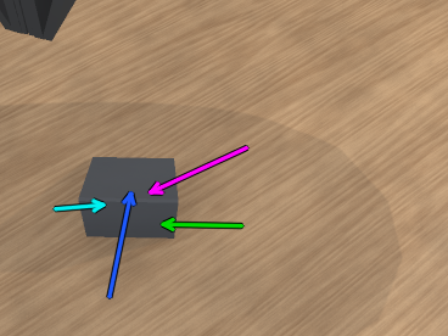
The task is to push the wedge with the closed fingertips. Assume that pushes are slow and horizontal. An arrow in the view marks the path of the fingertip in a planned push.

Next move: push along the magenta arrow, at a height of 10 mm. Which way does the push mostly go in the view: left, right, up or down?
left

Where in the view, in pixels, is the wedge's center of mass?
[131, 196]

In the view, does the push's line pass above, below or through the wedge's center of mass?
Through it

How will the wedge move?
It slides along with almost no turn.
